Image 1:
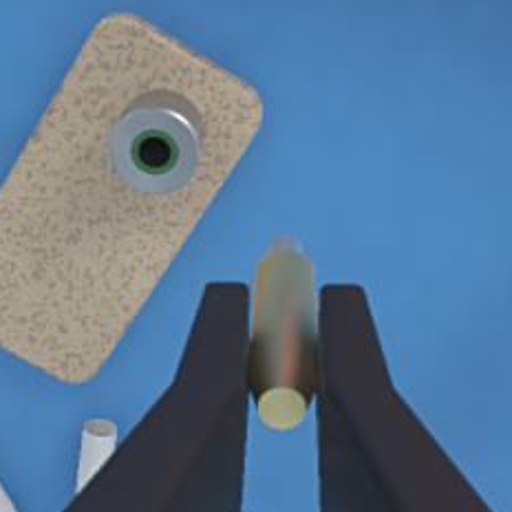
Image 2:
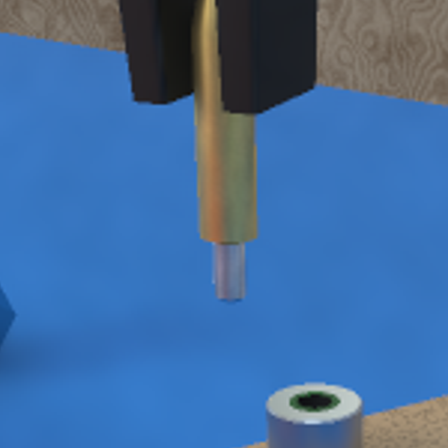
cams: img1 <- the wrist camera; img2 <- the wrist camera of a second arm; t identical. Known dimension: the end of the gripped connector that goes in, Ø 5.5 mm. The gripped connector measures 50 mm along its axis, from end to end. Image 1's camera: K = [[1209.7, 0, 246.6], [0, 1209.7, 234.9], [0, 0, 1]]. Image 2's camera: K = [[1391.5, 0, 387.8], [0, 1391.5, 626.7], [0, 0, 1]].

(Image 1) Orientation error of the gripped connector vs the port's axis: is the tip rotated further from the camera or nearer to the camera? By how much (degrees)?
2° nearer

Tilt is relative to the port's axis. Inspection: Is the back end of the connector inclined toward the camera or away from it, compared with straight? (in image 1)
The back end is inclined 2° away from the camera.

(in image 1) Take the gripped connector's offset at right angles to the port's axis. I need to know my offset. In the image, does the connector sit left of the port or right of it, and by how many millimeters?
Right of it, 25 mm

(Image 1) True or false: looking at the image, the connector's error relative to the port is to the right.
True

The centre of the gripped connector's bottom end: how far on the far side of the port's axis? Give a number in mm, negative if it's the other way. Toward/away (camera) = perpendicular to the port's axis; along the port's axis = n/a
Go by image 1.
10

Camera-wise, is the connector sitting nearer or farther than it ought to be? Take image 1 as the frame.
farther
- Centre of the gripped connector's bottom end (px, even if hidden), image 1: [285, 247]
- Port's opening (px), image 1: [154, 152]
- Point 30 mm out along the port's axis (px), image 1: [133, 215]
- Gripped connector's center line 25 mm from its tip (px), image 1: [284, 317]
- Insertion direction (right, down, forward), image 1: [0.04, -0.38, 0.92]
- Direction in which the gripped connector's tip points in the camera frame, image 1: [0.04, -0.42, 0.91]
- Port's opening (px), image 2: [314, 401]
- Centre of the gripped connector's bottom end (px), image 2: [230, 299]
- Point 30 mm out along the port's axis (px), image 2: [310, 217]
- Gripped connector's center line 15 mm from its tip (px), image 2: [228, 211]
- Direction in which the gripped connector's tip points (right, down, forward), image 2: [-0.03, 0.86, 0.50]
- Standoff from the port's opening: 10 mm
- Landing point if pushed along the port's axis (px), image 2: [233, 352]
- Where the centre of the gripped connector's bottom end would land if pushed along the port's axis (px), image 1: [286, 226]

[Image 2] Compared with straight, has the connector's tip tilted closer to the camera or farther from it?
Closer to the camera.

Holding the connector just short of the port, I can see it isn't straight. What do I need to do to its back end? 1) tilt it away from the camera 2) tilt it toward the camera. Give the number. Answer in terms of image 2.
2
